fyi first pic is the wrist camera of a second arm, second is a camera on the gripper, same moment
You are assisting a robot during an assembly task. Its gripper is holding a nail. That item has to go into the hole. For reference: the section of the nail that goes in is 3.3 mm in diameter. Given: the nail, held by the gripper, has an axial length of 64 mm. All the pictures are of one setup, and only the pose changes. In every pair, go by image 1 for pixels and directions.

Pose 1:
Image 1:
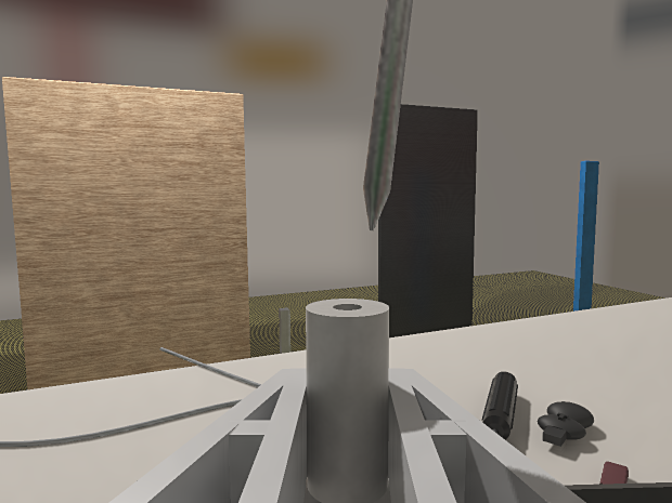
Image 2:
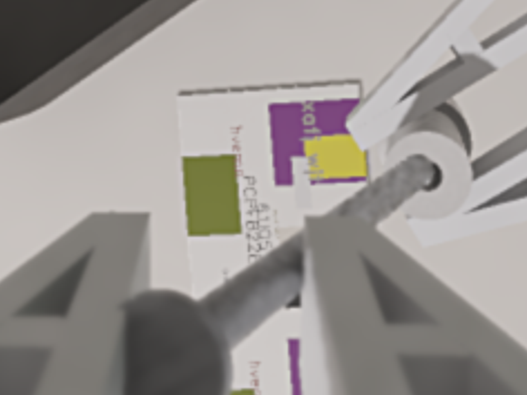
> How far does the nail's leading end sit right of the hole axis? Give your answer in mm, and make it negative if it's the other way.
2.9

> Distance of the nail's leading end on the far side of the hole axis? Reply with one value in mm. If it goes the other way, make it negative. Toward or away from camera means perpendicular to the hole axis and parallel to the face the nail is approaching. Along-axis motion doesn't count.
-1.8

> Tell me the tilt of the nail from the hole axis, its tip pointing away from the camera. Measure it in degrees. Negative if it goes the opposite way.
-11.2
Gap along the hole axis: 9.8 mm

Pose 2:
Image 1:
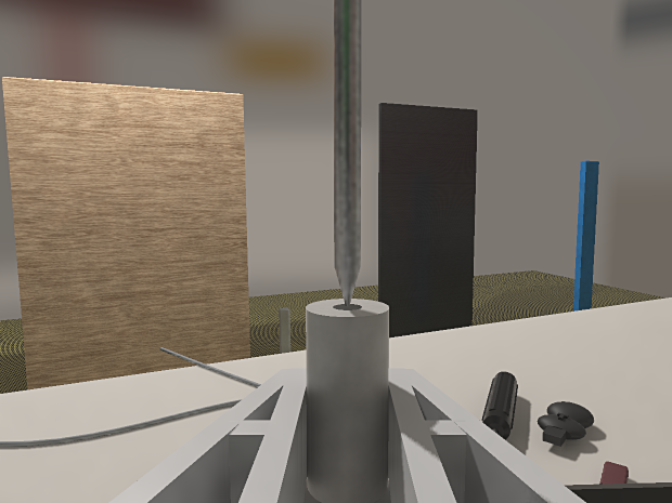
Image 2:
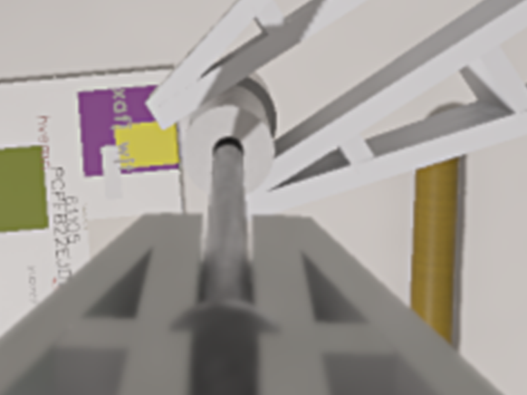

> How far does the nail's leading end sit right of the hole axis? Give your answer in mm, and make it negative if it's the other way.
0.0

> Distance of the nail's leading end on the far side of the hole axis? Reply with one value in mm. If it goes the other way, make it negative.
0.0

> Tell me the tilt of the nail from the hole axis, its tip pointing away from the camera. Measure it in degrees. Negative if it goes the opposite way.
0.0
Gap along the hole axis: 0.1 mm
